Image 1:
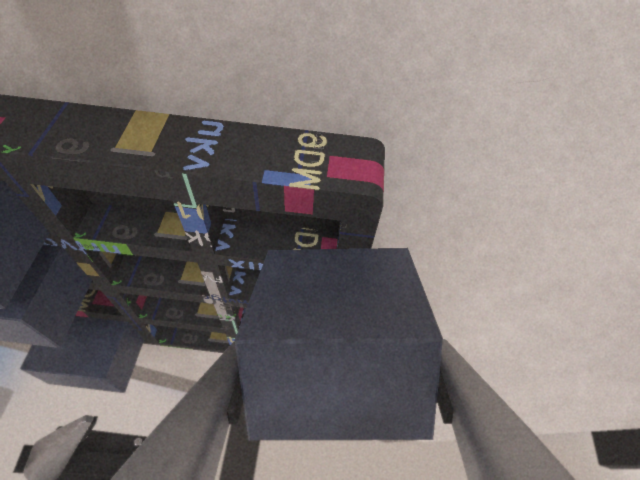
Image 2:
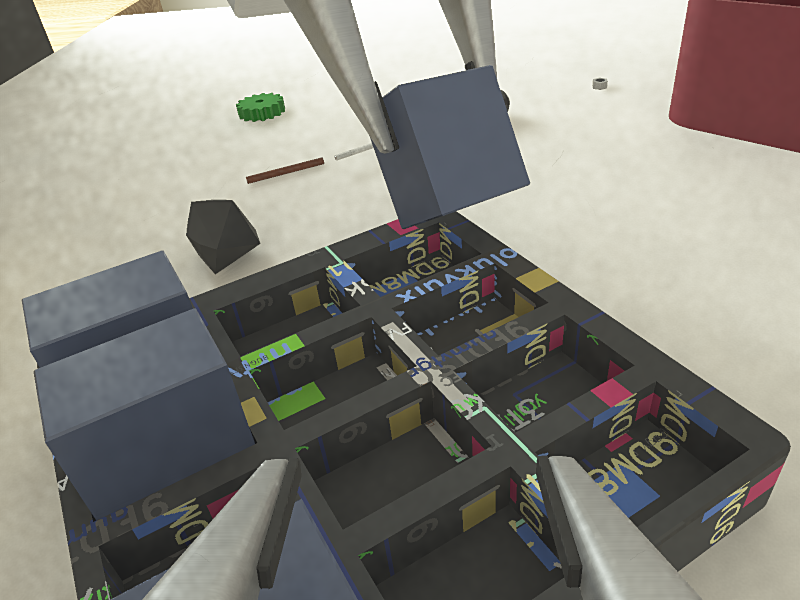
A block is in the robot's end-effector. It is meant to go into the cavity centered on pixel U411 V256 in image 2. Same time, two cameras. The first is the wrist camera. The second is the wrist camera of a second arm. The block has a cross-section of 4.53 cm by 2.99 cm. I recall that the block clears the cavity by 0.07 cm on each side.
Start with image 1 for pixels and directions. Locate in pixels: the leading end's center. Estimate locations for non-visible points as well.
(338,288)

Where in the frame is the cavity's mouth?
(272,239)

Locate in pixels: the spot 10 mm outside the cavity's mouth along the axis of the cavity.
(267,263)

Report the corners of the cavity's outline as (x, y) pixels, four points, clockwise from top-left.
(198,203), (341,220), (334,268), (214,254)

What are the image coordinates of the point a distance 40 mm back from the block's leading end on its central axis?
(338,367)

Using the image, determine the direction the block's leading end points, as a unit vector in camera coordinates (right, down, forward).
[0.02, -0.38, 0.92]

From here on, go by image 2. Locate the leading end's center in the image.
(466,207)

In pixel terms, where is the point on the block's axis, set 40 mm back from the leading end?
(433,110)

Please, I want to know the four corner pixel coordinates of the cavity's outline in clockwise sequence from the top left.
(343,259), (438,222), (481,253), (380,297)

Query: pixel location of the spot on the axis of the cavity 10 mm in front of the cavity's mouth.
(409,235)

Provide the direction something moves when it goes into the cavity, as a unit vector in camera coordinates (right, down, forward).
[0.09, 0.79, 0.61]

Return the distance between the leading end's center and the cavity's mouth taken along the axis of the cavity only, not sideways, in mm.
14.8 mm

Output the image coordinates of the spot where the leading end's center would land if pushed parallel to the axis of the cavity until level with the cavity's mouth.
(466,238)

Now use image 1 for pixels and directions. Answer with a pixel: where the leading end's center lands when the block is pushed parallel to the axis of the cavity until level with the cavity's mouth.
(342,251)

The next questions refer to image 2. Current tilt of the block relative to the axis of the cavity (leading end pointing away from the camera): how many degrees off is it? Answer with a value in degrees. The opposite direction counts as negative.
-30

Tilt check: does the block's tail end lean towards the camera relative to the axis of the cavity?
no

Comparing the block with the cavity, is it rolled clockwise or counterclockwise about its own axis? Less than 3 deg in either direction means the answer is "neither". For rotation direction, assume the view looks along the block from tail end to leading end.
counterclockwise

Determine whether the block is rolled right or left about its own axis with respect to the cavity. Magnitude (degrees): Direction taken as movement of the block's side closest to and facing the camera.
right, 7 deg

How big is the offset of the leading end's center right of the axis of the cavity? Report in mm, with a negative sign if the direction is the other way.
23.0

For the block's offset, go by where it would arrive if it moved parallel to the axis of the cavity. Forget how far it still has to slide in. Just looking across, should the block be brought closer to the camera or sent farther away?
closer

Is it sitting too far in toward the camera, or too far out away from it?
Too far out away from it

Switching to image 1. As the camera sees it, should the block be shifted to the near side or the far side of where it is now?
the near side

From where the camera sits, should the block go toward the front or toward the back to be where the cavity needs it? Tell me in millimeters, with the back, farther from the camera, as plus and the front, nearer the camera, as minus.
-1.4 mm
